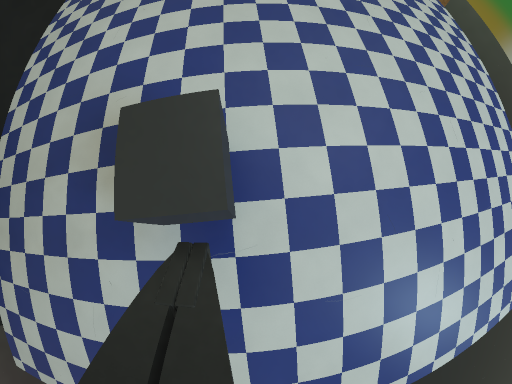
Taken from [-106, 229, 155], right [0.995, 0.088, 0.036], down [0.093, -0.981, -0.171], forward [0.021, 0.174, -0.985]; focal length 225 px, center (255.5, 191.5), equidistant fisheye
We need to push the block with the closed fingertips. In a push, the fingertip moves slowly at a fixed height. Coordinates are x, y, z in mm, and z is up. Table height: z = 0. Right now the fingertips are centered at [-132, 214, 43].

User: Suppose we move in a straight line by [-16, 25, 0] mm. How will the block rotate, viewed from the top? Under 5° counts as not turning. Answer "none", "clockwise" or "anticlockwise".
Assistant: clockwise

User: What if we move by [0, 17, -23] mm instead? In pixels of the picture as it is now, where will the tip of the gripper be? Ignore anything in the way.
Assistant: [206, 223]
